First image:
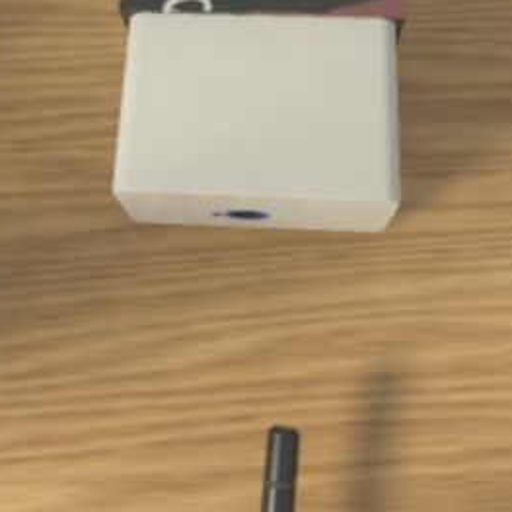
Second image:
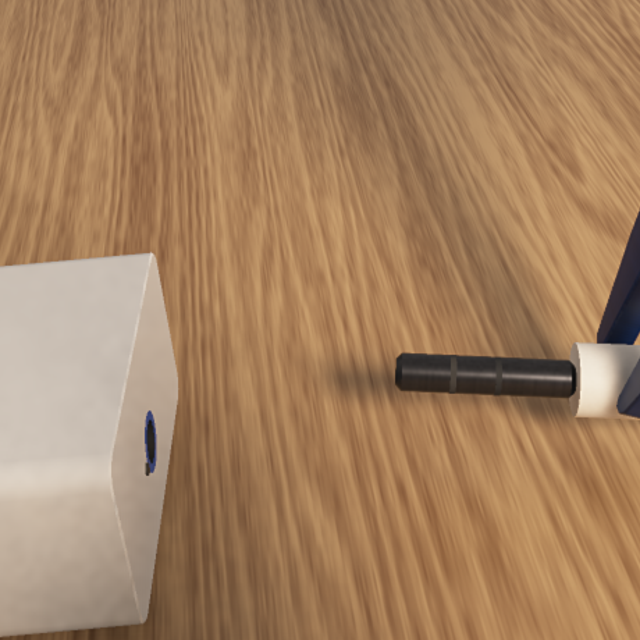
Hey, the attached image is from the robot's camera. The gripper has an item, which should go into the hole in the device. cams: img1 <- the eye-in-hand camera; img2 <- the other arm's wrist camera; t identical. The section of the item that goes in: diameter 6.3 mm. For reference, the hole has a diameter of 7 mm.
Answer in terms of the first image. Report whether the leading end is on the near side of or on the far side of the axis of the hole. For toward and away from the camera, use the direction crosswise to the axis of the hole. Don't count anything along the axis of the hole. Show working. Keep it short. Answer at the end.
The first image: leading end at (284, 426), hole at (246, 214)
The second image: leading end at (395, 371), hole at (150, 441)
Let g be the gap along the axis, d the offset away from the first image's camera, and s the offset to the right in the first image
s ≈ 8.9 mm
In the first image it looks 39.2 mm out along the axis: 0.98 g + 0.2 d - 0.01 s = 39.2
In the second image it looks -7.7 mm across the axis (down is positive): 0.76 d - 0.65 s = -7.7
Solving: g = 40.6 mm, d = -2.5 mm
Final answer: Near side

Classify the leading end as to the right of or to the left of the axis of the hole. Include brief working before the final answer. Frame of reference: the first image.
Leading end at (284, 426), hole at (246, 214)
Gap along the axis ≈ 40.6 mm
Pushed straight in, it lands at (289, 214)
Its miss has a component of 42.3 px right
Scale that way ≈ 4.74 px/mm
Offset = 42.3 / 4.74 = 8.9 mm
Final answer: Right

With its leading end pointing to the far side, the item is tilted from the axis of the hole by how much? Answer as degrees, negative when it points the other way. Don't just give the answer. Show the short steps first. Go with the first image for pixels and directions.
If it were straight, the item would be seen about 91° from end-on
It's seen about 98° from end-on
Its tail end leans 98 - 91 = 7° to the far side, so its leading end points to the near side
Final answer: -7
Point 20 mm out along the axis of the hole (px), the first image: (242, 312)
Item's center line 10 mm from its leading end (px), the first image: (279, 484)
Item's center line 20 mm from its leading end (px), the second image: (514, 376)
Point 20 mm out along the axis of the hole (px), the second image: (273, 430)
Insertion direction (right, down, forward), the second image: [-1.00, 0.09, 0.00]
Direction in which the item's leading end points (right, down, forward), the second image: [-1.00, -0.04, 0.00]
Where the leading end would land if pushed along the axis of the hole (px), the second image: (154, 393)
